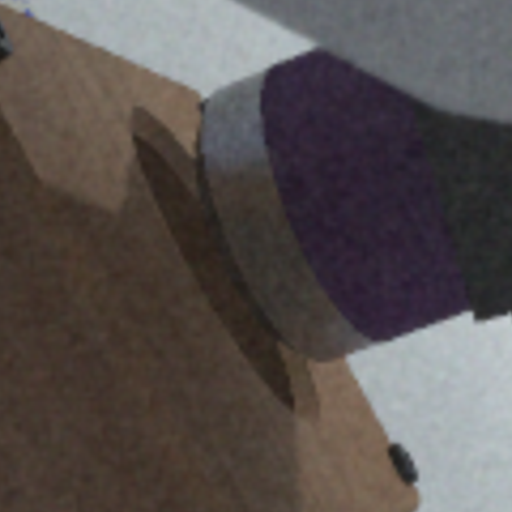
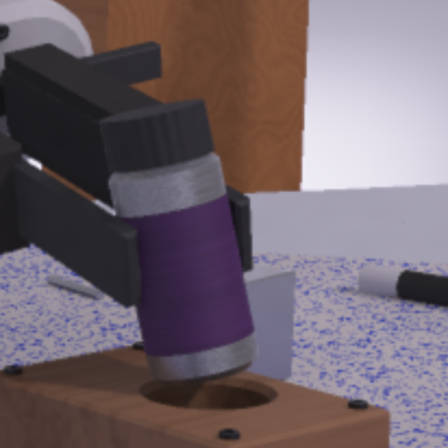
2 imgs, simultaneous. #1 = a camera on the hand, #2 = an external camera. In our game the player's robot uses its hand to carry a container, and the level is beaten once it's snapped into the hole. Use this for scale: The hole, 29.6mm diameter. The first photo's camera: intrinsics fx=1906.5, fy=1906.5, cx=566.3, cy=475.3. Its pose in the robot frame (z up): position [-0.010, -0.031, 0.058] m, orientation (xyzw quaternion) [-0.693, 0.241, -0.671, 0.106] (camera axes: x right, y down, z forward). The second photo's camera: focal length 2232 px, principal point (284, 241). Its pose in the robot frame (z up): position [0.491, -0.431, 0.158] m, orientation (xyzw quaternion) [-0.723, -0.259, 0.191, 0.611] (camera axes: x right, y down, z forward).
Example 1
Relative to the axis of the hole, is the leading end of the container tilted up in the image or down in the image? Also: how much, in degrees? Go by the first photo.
7° up
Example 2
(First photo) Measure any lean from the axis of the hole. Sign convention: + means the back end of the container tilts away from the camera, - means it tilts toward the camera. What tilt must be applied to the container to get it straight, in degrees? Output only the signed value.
+11
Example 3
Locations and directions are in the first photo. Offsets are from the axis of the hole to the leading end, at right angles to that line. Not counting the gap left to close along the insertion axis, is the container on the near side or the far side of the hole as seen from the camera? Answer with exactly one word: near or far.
near
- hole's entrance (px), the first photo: (228, 266)
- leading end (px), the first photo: (259, 233)
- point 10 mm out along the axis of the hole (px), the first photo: (322, 214)
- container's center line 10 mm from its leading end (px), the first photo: (356, 195)
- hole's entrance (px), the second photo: (208, 392)
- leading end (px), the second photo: (206, 372)
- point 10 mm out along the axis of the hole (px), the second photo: (209, 351)
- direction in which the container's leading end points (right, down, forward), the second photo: [0.19, 0.97, 0.16]
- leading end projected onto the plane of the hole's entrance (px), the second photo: (205, 389)
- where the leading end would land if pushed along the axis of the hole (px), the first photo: (218, 255)
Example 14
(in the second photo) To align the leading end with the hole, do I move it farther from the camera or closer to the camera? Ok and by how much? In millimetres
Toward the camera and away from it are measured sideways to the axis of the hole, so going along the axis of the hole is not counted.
2.2 mm closer
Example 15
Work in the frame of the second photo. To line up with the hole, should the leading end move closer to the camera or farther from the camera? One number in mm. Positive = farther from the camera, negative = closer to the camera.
-2.2
